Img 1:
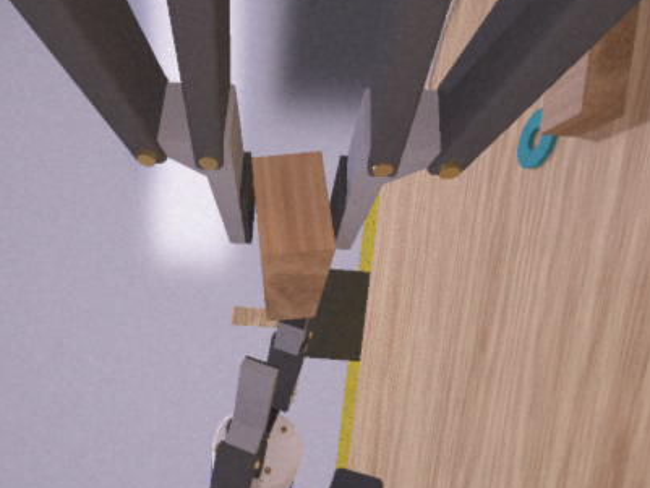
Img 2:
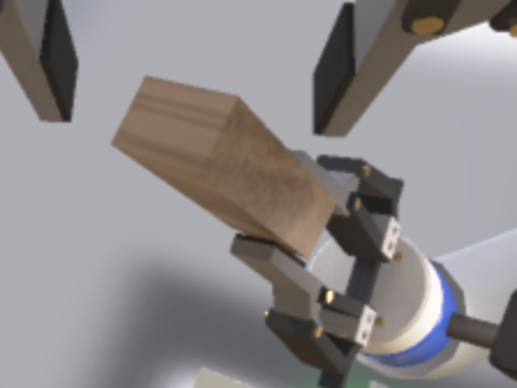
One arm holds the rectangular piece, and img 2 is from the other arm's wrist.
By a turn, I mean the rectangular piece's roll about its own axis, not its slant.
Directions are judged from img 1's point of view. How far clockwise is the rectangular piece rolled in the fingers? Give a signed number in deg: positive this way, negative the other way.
-9.3
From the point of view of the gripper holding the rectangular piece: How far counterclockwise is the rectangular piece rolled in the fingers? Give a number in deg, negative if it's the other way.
+9.3
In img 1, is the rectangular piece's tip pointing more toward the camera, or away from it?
Away
